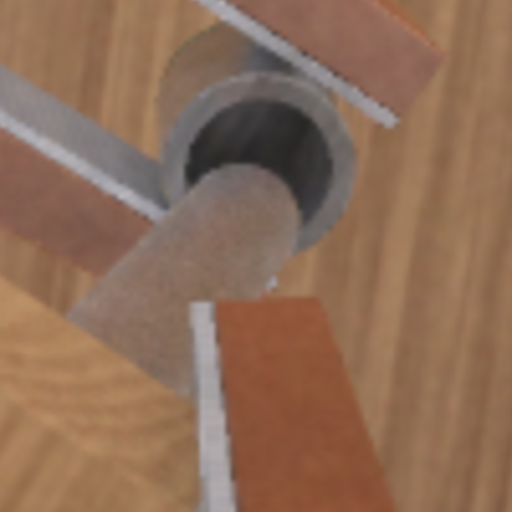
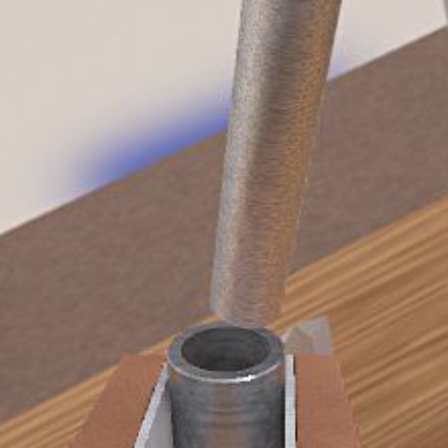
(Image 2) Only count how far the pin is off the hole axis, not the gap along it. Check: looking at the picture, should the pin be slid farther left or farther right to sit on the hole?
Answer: Farther left
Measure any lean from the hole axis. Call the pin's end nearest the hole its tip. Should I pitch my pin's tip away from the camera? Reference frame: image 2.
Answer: No.
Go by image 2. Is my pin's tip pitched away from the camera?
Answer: Yes.
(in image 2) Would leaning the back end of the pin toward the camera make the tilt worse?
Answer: Yes
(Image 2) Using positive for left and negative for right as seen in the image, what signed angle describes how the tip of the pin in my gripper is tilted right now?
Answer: 7°
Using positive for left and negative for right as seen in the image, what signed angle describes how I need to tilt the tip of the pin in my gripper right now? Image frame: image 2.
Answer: -7°
